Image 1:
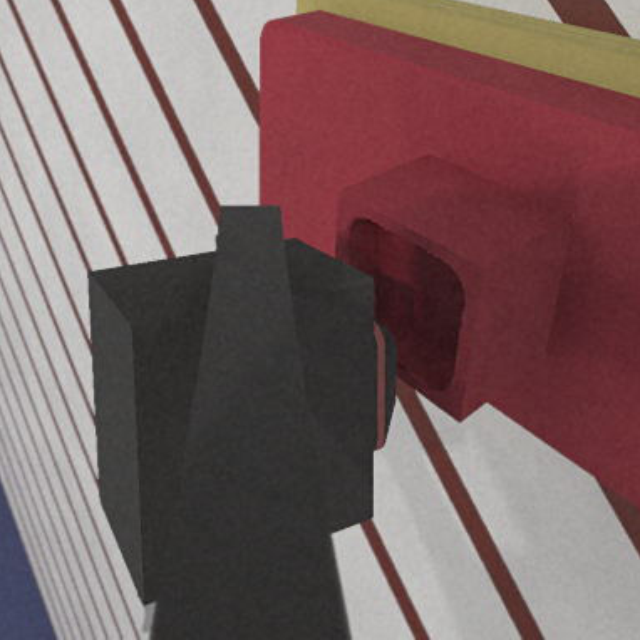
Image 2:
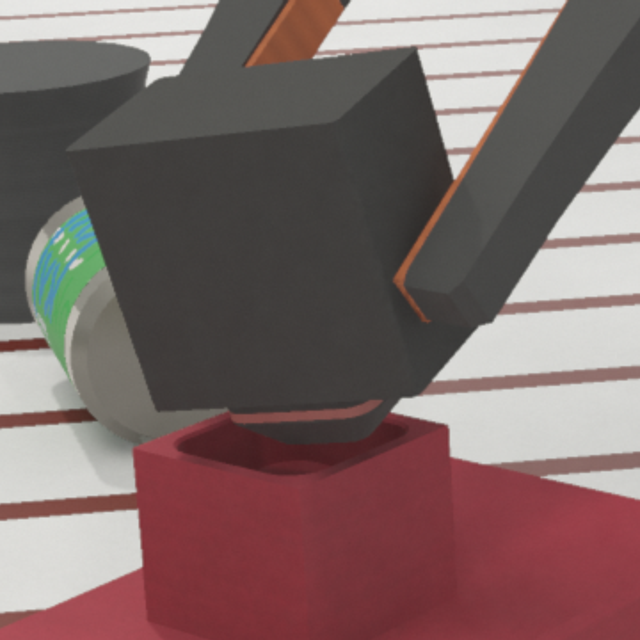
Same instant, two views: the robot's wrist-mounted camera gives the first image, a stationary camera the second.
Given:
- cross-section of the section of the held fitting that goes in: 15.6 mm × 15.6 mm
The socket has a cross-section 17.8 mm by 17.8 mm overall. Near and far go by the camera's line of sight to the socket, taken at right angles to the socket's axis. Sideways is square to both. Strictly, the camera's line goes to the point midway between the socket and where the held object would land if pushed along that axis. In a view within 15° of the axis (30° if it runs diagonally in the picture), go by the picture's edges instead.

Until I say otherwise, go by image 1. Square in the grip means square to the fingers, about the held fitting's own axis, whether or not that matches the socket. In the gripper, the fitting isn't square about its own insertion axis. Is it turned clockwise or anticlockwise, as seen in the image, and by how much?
anticlockwise, 15°
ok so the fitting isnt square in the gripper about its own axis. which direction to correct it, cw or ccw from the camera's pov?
cw
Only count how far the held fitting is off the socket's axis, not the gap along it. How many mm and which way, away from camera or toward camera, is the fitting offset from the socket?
6 mm away from the camera.
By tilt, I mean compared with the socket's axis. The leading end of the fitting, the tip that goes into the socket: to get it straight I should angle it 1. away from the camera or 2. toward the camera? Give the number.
1
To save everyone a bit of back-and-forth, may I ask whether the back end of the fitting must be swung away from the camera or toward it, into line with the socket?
Toward
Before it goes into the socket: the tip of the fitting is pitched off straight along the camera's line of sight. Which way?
Toward the lens
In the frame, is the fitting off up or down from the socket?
down
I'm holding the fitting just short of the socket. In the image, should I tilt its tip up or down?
Up
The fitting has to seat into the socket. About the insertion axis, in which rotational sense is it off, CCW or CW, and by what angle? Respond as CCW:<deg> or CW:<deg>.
CCW:14
